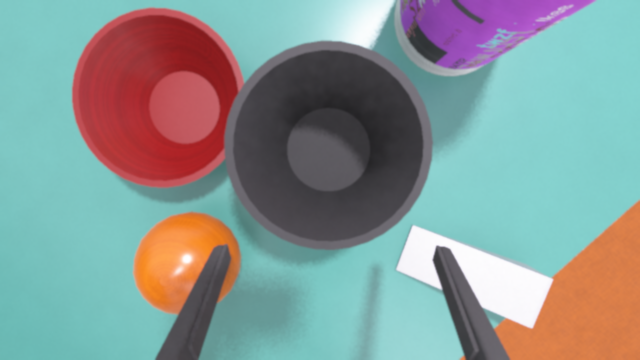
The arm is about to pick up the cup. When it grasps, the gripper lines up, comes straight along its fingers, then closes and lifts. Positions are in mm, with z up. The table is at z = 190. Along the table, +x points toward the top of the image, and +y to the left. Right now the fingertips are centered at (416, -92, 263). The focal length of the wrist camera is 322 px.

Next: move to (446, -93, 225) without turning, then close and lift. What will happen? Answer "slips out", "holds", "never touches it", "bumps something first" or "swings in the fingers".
holds

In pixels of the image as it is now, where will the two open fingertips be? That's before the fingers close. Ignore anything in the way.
(254, 169) and (412, 168)

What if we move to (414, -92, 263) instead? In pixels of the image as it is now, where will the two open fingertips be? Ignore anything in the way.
(229, 254) and (433, 255)

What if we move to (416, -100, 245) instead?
(260, 238) and (438, 239)

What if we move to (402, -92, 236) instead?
(248, 261) and (414, 262)

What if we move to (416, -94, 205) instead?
(265, 221) and (405, 221)

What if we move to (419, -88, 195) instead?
(258, 211) and (390, 211)

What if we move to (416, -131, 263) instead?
(329, 252) and (537, 253)

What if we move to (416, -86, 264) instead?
(214, 251) and (418, 252)
